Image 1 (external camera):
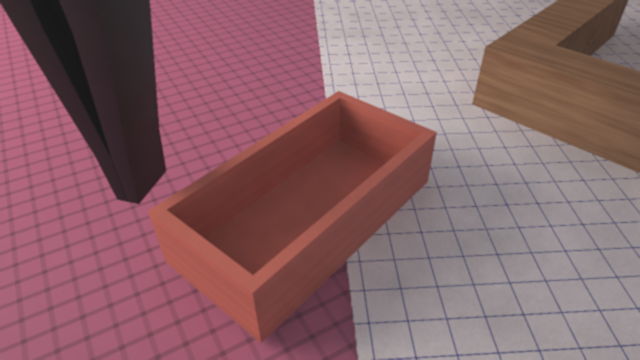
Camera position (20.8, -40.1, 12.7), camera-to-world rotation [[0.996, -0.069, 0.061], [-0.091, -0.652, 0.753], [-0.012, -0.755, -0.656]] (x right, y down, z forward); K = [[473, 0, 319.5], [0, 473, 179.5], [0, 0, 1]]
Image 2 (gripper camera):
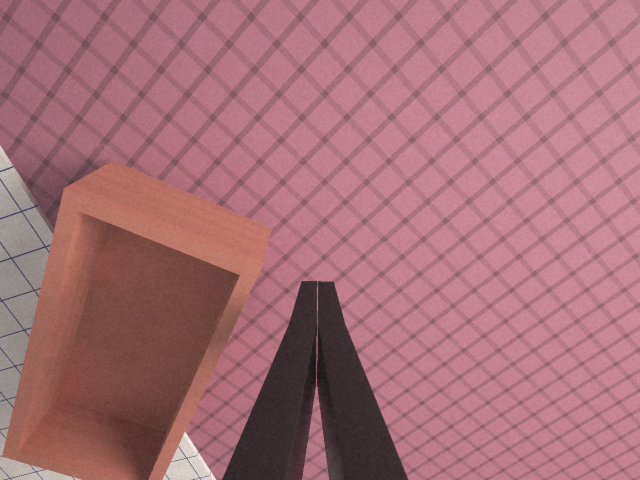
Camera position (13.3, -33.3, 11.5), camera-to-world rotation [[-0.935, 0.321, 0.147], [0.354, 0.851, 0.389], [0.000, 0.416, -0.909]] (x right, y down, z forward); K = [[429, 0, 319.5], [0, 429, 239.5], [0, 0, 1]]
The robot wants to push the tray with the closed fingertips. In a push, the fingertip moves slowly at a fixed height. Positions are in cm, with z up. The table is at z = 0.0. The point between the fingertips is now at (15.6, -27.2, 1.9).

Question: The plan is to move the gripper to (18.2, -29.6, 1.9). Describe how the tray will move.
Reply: It slides, and turns counterclockwise by about 20° (seen from above).
